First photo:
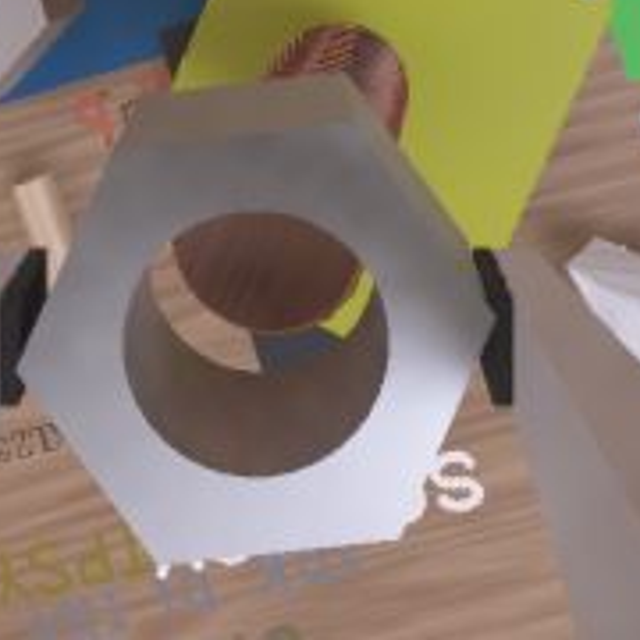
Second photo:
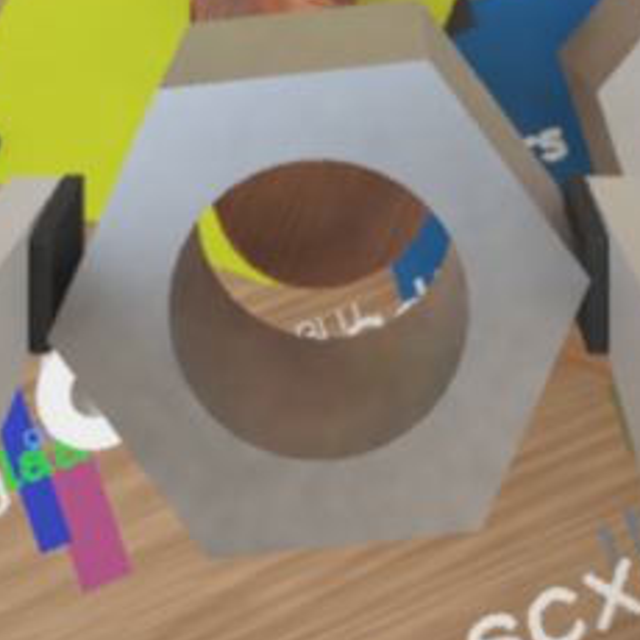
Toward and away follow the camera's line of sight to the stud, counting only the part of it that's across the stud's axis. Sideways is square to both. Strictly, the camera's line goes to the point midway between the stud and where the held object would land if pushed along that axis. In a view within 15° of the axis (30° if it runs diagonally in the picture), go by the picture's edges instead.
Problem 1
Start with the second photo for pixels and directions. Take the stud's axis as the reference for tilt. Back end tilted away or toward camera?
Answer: toward

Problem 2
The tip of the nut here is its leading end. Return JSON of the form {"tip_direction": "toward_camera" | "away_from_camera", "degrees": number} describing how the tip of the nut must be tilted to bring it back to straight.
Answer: {"tip_direction": "toward_camera", "degrees": 3}

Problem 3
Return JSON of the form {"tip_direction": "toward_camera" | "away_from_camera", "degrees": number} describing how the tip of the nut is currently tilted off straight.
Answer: {"tip_direction": "away_from_camera", "degrees": 3}

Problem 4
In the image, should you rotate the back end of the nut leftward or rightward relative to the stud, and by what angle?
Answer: Rightward, 8°

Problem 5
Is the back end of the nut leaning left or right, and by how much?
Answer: Left, 8°

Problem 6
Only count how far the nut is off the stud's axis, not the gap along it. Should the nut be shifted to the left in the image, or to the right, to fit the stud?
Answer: It should be shifted to the right.

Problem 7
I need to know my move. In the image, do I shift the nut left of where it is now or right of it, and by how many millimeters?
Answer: Right of it, 0.9 mm

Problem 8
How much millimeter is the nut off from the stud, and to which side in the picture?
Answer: 0.9 mm to the left
